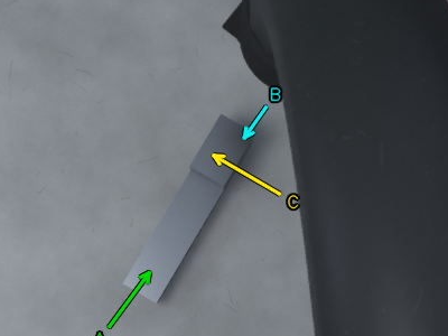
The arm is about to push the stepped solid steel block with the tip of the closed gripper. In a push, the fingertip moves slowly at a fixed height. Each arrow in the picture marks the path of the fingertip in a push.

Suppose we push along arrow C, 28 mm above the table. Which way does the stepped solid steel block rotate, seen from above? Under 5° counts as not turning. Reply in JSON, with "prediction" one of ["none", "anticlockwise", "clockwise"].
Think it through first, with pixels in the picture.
The push goes from [279, 193] to [214, 155].
In the picture, it goes mostly left.
The center of mass is at [198, 194].
The push's line passes above the center of mass.
Pushing left, above the center of mass, turns it counterclockwise.
Answer: {"prediction": "anticlockwise"}
